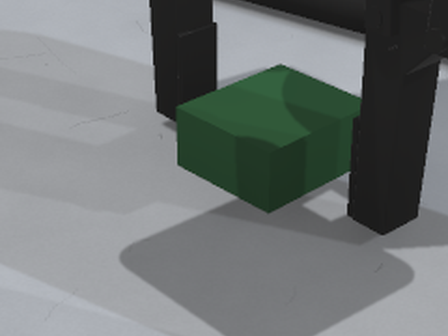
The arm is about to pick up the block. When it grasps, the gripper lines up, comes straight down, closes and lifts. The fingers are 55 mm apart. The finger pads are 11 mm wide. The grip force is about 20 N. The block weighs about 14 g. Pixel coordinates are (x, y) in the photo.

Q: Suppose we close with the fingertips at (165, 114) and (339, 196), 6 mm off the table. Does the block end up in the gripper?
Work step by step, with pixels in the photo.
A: Way in: clear.
The fingers overlap it by 10 mm from their tips.
Width at the pads: 29 mm
Once gripped, the pads press on it head-on.
Weight: about 14 g
Center of mass: (274, 134), 8 mm horizontally from the middle of where it's gripped
The pads can hold that.
Answer: Yes.
